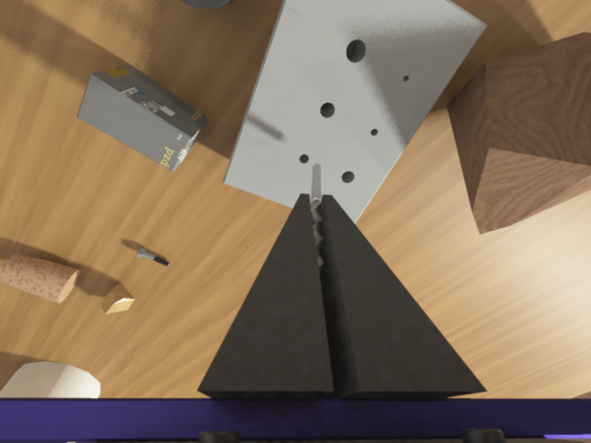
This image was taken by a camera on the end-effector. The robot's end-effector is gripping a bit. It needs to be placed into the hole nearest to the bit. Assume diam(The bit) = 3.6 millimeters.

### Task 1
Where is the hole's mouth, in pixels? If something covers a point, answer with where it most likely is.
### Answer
(304, 158)
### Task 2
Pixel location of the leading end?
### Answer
(317, 167)
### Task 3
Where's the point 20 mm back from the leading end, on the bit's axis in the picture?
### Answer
(316, 191)
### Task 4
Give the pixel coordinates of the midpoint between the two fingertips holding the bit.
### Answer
(313, 206)
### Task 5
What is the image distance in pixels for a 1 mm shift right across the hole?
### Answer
2.4
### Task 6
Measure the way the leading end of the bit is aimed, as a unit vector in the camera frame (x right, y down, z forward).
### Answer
[0.07, -0.55, 0.83]
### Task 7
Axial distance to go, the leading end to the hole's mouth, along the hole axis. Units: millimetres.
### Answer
9 mm
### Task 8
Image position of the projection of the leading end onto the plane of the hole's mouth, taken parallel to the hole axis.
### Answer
(315, 159)
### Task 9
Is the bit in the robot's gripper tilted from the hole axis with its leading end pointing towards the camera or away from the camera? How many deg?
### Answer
2° away
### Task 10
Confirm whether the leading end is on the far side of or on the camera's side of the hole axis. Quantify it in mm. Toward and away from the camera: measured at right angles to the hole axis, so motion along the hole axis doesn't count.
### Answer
1 mm to the far side
